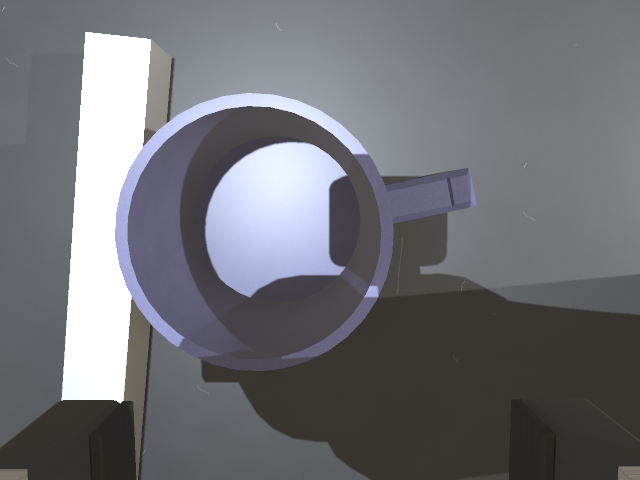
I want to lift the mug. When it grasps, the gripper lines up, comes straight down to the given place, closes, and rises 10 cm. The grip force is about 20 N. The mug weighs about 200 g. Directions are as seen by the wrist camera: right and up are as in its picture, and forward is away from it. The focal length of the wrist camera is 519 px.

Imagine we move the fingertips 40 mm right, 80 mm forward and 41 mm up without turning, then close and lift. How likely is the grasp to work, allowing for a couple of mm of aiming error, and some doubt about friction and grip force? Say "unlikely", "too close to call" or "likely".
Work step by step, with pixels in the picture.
Open fingertips: [329, 240] and [538, 239]
Their height above the table: 46 mm
Way in: clear.
The fingers overlap it by 36 mm from their tips.
Width at the pads: 5 mm
Once gripped, the pads press on it about 5° from head-on.
Weight: about 200 g
Center of mass: [286, 221], 33 mm horizontally from the middle of where it's gripped
The pads can hold that.
Answer: likely

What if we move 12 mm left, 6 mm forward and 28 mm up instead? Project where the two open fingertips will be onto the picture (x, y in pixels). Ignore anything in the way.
[86, 303] and [439, 301]

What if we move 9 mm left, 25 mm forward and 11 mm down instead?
[134, 453] and [433, 452]

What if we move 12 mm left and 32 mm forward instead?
[133, 401] and [417, 400]
